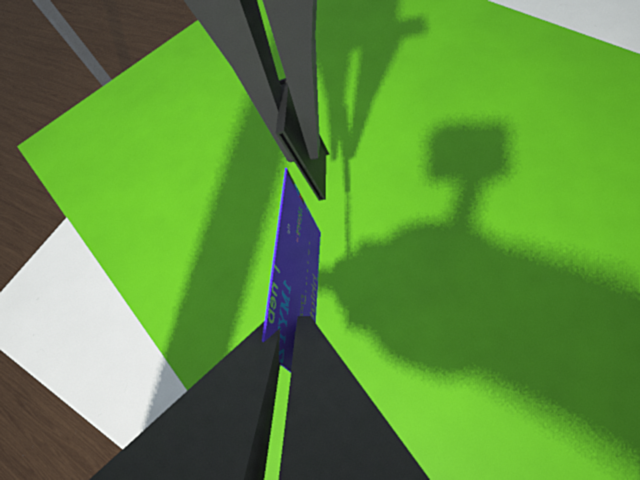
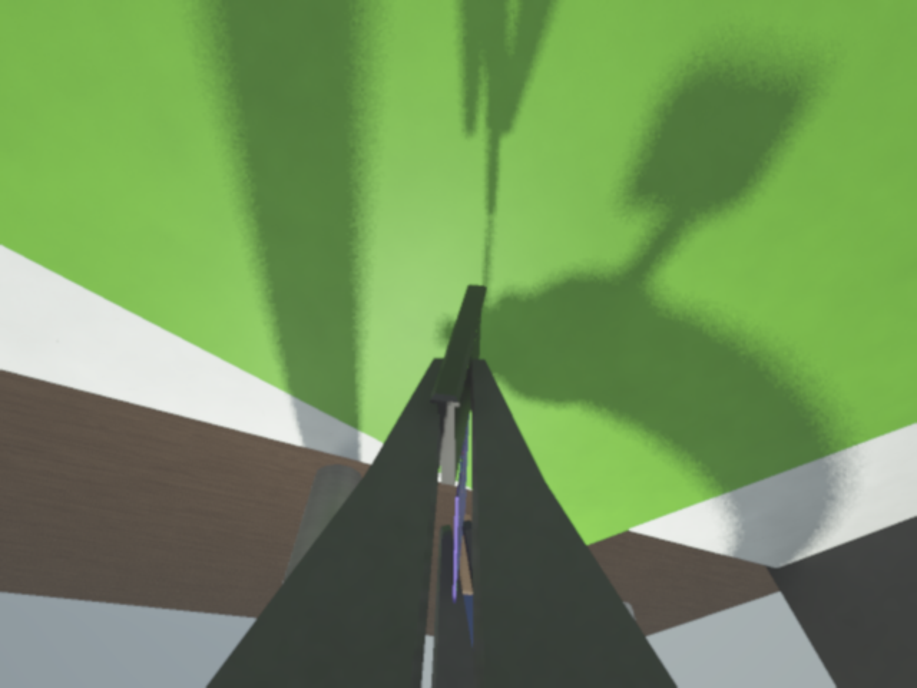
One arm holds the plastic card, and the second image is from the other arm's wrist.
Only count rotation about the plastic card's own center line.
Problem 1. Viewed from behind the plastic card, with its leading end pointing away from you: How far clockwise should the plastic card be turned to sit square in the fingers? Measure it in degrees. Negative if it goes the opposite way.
19
